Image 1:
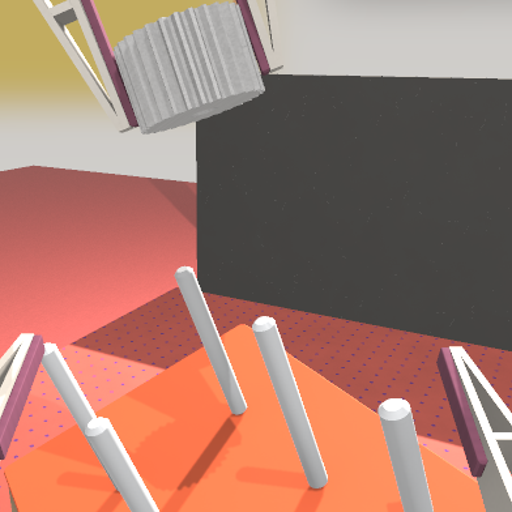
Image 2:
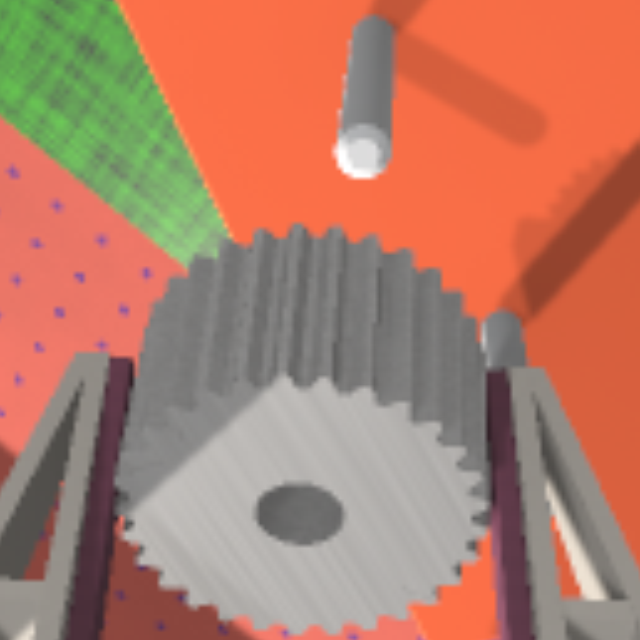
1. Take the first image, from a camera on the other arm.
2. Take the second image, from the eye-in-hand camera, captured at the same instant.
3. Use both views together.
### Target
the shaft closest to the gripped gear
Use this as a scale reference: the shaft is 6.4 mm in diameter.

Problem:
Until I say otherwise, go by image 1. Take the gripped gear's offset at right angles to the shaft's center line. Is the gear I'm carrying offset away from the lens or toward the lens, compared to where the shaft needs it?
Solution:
It's offset away from the lens.
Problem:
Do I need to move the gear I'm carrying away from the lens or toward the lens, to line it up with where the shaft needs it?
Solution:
I need to move it toward the lens.
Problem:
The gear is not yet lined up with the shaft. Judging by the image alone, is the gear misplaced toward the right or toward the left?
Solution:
Toward the right
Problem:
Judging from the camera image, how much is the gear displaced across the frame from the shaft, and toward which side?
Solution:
3 mm toward the right
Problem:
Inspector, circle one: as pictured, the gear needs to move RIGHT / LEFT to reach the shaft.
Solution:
Left
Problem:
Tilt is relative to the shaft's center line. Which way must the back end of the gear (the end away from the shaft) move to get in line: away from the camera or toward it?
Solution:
Toward it
